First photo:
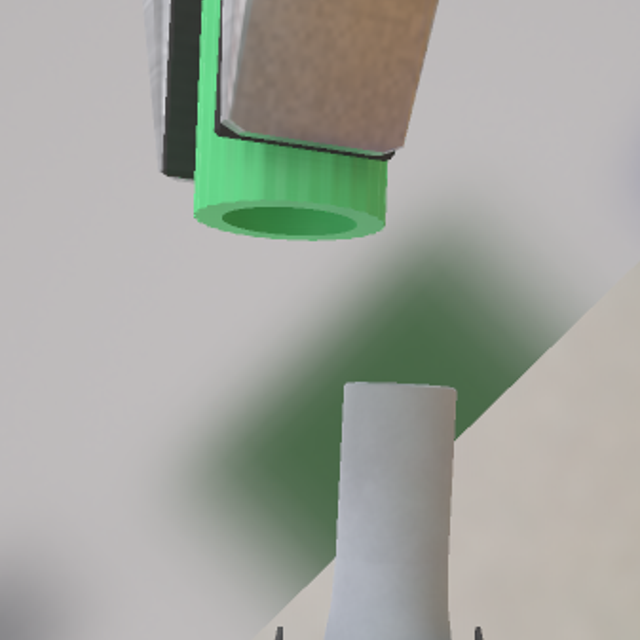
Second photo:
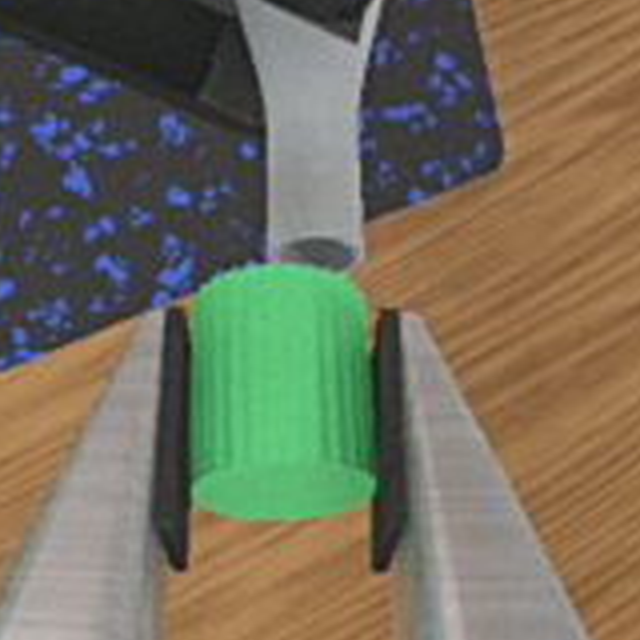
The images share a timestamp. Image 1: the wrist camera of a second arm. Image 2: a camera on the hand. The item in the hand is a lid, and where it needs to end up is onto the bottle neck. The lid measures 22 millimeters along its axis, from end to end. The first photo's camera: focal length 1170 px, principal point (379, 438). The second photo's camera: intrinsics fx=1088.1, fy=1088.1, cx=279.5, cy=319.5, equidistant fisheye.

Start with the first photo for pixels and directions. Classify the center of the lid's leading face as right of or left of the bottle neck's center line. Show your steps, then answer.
Leading end at (289, 222), bottle neck at (400, 385)
Gap along the axis ≈ 15.9 mm
Pushed straight on, it lands at (282, 375)
Its miss has a component of 118.2 px left
Scale that way ≈ 9.25 px/mm
Offset = 118.2 / 9.25 = 12.8 mm
Final answer: left
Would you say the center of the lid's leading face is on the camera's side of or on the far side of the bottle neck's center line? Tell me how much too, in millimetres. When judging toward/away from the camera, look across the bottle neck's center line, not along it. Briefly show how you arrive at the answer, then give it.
The first photo: leading end at (289, 222), bottle neck at (400, 385)
The second photo: leading end at (277, 308), bottle neck at (315, 258)
Let g be the gap along the axis, d the offset away from the first photo's camera, and s the offset to the right in the first photo
s ≈ -12.8 mm
In the first photo it looks 16.3 mm out along the axis: 1.0 g - 0.04 d = 16.3
In the second photo it looks -4.5 mm across the axis (right is positive): 0.92 d - 0.4 s = -4.5
Solving: g = 15.9 mm, d = -10.5 mm
Final answer: camera's side, 10.5 mm
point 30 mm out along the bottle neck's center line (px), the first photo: (413, 120)
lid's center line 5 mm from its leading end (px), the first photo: (291, 174)
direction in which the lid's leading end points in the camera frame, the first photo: [-0.04, 1.00, -0.02]
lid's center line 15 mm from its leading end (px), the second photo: (281, 432)
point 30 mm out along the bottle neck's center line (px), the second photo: (320, 473)
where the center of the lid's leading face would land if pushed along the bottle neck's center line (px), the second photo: (276, 191)
